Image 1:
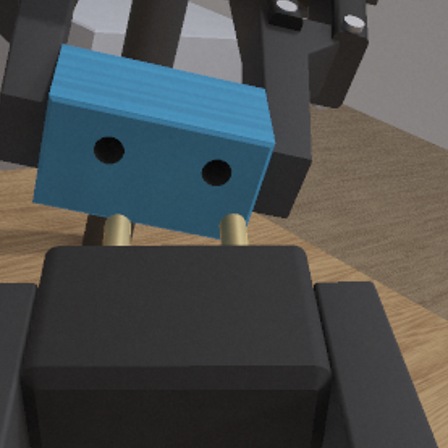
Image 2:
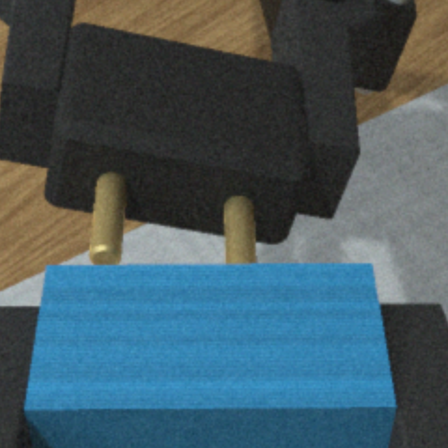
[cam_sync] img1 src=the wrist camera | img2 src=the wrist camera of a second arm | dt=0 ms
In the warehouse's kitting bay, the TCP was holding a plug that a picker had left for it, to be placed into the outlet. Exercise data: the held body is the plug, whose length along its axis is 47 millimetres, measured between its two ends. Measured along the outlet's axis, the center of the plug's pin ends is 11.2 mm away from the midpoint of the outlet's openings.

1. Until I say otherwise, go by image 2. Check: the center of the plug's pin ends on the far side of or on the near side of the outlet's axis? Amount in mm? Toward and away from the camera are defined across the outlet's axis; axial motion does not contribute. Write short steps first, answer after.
Image 2: tip at (174, 271), outlet at (197, 304)
Image 1: tip at (175, 223), outlet at (163, 161)
Let g be the gap along the axis, d the offset away from image 2's camera, and s the offset to the right in image 2
s ≈ -3.1 mm
In image 2 it looks 4.4 mm out along the axis: 0.71 g - 0.71 d - 0.01 s = 4.4
In image 1 it looks 10.1 mm out along the axis: 0.47 g + 0.87 d - 0.15 s = 10.1
Solving: g = 11.2 mm, d = 5.0 mm
Answer: 5.0 mm to the far side
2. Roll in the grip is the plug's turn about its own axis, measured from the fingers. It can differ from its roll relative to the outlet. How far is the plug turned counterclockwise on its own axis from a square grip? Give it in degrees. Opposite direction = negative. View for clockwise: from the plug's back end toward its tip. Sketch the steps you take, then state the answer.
Across its tip, its midline runs from (89, 257) to (256, 285)
Square in the fingers, that would run from (89, 257) to (256, 285)
So it's rolled about 0°
Answer: 0
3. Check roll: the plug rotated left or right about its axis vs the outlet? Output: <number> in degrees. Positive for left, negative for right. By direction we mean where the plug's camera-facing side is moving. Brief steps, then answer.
Across its tip, its midline runs from (89, 257) to (256, 285)
Matched to the outlet, that would run from (89, 272) to (259, 270)
So it's rolled about 13° right
Answer: -13
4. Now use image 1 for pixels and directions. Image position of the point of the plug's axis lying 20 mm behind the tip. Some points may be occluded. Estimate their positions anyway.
(175, 296)
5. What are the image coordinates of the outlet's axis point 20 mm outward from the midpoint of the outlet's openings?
(162, 224)
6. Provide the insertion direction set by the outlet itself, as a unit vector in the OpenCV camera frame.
[0.01, -0.63, 0.78]
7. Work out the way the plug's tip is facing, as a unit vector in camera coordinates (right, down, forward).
[0.01, -0.63, 0.78]
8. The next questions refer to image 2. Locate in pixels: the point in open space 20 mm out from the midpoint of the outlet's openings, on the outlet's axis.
(197, 202)
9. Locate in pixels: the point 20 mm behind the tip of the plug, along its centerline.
(176, 179)
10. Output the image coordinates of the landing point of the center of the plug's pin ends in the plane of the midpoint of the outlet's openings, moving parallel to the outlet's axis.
(172, 330)
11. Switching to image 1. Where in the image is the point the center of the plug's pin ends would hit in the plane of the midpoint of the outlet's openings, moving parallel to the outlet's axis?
(175, 189)
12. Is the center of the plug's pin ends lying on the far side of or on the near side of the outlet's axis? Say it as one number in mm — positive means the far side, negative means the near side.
+5.4
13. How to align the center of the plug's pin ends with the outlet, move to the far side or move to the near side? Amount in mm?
5.4 mm to the near side
